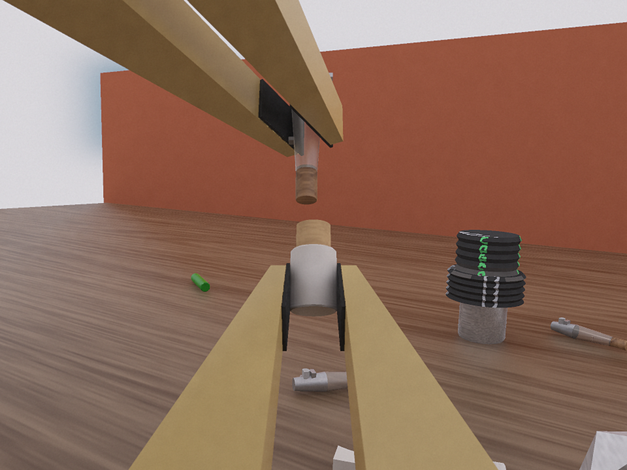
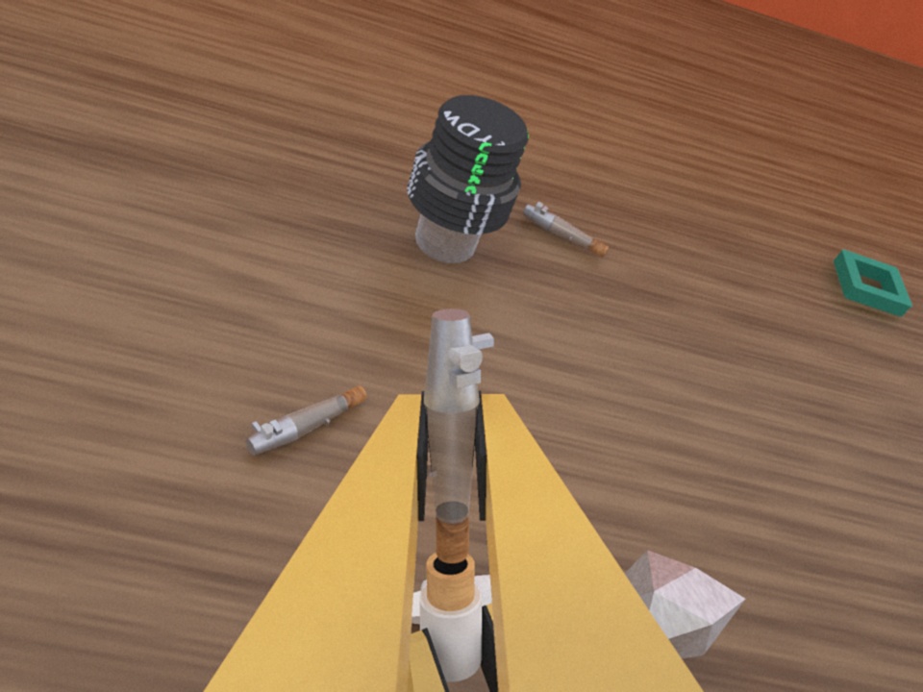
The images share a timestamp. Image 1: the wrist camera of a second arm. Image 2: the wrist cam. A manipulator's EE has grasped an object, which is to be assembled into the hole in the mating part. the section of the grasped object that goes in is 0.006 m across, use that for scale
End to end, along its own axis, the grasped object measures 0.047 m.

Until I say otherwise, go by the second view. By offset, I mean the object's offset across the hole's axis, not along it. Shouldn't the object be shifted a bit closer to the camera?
No
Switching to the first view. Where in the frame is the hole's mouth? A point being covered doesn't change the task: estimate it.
[313, 226]
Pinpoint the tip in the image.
[306, 200]
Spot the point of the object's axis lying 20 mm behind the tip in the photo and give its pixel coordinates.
[306, 137]
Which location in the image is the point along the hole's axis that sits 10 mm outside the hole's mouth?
[313, 193]
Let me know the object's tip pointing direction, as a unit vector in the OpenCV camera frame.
[0.00, 0.93, -0.37]
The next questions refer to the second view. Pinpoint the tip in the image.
[452, 553]
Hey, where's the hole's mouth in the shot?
[450, 563]
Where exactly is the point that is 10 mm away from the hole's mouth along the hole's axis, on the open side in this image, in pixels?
[450, 520]
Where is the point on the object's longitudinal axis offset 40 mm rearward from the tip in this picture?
[451, 354]
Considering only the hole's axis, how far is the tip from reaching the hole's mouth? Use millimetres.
6 mm
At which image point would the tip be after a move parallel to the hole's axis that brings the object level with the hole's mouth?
[452, 579]
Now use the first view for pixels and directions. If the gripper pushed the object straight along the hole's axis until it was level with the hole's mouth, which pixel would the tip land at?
[306, 220]
